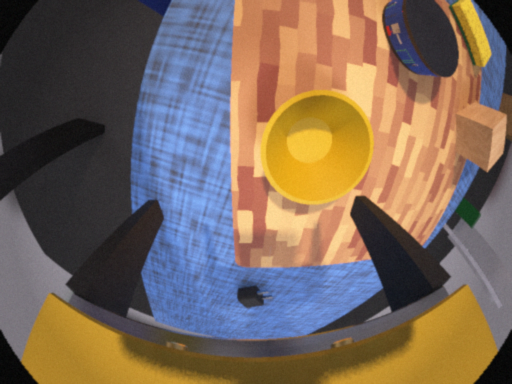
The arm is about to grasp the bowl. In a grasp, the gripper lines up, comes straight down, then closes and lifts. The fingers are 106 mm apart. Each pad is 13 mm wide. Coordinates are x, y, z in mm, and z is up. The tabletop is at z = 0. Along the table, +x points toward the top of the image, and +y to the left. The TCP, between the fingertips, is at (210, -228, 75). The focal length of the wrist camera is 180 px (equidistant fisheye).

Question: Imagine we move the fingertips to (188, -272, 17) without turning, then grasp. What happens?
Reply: It slips out as the fingers close.
